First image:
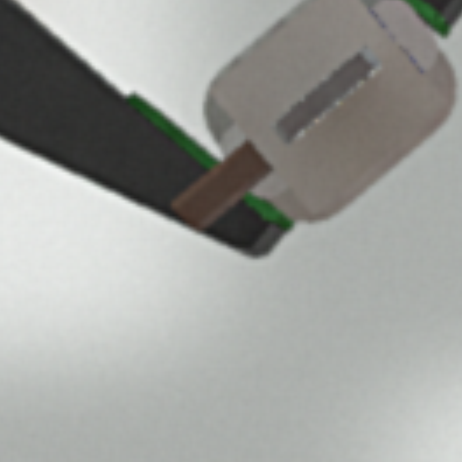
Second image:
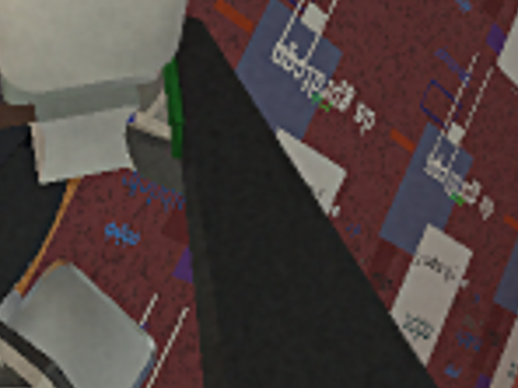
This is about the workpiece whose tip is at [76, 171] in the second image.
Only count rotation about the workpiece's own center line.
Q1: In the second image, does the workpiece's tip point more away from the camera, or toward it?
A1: away
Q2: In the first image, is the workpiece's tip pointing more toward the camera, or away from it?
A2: toward
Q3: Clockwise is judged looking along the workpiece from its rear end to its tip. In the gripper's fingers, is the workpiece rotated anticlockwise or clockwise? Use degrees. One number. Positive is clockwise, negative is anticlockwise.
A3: -10.9
